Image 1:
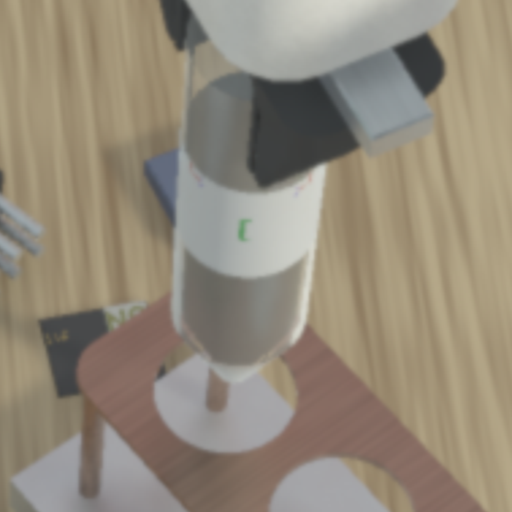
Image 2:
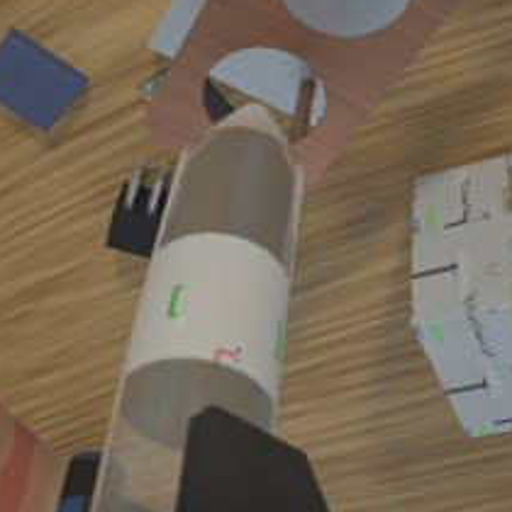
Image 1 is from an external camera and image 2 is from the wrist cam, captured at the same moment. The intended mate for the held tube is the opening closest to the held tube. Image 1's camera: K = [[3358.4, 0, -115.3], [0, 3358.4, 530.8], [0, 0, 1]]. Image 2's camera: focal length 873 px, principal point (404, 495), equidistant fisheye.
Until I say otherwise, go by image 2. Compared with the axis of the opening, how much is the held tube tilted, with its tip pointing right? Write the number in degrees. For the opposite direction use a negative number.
-1.4

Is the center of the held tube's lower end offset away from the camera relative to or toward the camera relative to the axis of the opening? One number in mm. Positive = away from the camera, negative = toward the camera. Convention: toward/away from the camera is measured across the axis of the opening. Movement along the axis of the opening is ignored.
-0.5

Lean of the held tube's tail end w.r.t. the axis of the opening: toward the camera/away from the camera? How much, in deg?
Away, 0.6 degrees
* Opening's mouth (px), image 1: (225, 390)
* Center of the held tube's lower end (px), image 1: (233, 368)
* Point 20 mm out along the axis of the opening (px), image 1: (232, 339)
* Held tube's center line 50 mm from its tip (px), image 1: (245, 236)
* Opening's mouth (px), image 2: (263, 100)
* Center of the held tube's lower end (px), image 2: (254, 115)
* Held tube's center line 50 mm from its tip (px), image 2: (222, 261)
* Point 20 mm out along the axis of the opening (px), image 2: (250, 147)
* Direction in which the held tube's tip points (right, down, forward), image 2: [0.00, -0.85, 0.52]
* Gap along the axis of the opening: 7.8 mm
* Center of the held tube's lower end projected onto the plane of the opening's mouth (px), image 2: (259, 97)
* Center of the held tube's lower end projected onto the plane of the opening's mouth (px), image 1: (230, 388)

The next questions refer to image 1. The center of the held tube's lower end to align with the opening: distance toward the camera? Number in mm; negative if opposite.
0.7

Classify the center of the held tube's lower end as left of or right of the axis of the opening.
Right

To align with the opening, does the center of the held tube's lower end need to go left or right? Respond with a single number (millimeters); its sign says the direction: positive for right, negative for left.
-1.0
